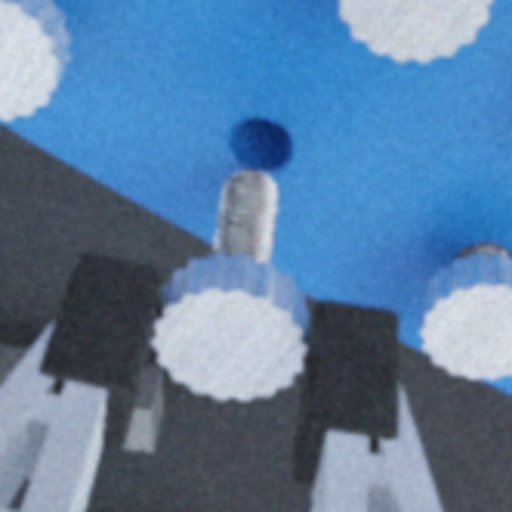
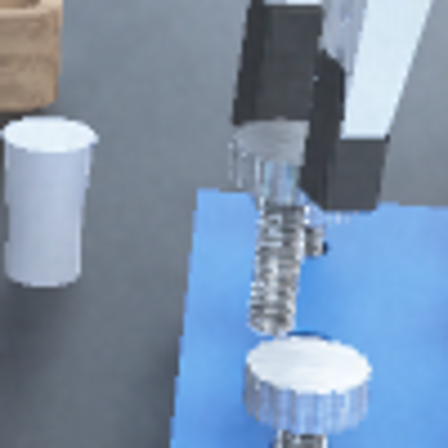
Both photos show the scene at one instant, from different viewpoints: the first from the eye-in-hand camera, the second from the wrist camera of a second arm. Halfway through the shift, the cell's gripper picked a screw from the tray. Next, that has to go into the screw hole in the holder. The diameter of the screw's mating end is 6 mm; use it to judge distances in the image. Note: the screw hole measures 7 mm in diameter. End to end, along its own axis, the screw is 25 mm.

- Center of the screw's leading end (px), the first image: (250, 190)
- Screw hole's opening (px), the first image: (259, 146)
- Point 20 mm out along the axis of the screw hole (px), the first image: (236, 263)
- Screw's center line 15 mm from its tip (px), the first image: (238, 277)
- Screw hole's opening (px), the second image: (301, 340)
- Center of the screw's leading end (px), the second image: (270, 326)
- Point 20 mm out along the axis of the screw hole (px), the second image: (314, 194)
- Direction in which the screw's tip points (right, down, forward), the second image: [-0.10, 0.91, 0.39]
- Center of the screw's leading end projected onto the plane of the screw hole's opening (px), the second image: (268, 342)
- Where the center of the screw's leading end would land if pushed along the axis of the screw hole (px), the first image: (252, 178)
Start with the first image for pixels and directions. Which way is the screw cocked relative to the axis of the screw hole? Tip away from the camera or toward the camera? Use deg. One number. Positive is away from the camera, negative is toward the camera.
1
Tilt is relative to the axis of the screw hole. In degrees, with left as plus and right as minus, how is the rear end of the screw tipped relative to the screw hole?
-2°
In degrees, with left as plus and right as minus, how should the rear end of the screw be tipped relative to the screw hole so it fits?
+2°
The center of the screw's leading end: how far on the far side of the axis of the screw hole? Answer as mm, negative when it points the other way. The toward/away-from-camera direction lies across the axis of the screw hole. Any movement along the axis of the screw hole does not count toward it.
4.4
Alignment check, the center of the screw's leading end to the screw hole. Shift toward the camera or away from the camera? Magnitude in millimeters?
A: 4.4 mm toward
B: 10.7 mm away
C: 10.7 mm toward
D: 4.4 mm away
A
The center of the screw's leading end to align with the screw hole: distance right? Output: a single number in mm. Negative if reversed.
0.1
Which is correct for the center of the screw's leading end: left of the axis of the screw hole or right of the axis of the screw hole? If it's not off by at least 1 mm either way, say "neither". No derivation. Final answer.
neither
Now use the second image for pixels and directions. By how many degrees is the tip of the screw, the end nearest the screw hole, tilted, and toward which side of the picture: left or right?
2° to the left
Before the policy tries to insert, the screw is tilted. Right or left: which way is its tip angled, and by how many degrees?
Left, 2 degrees
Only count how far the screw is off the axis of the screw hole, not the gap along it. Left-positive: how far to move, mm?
-4.1 mm
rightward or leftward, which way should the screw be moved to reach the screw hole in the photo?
rightward
